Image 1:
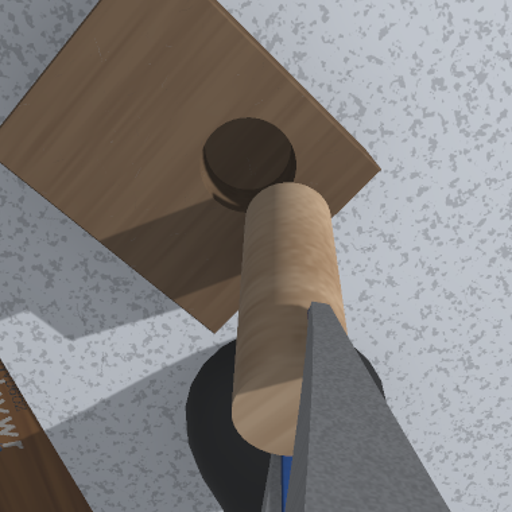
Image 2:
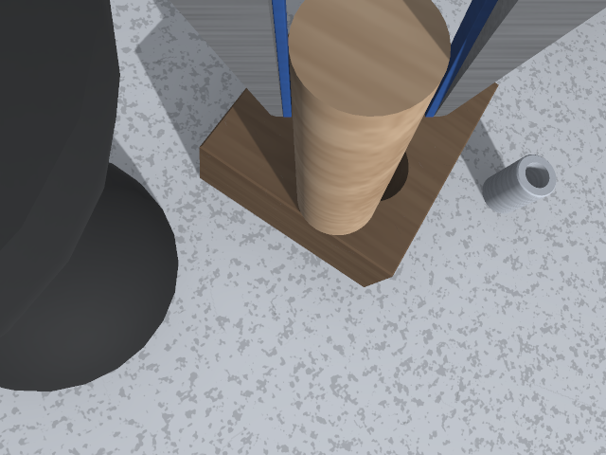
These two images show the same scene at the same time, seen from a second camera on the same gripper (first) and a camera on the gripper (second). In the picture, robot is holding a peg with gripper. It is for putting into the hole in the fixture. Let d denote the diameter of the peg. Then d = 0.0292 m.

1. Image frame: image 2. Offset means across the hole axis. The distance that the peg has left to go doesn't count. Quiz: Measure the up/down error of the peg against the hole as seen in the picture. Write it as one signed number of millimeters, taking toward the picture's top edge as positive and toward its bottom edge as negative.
-16.7 mm

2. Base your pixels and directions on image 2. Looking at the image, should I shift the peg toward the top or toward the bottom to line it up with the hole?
Shift it toward the top of the image.

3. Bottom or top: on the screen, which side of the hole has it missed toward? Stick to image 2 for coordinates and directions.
bottom

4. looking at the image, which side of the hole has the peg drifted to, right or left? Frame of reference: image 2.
left

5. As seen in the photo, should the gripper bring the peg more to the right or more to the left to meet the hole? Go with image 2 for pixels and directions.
It should bring it more to the right.

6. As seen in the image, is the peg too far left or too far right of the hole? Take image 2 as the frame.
Too far left

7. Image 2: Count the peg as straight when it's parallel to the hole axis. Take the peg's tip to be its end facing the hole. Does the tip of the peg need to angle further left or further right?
Further left

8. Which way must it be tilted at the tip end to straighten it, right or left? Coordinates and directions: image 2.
left
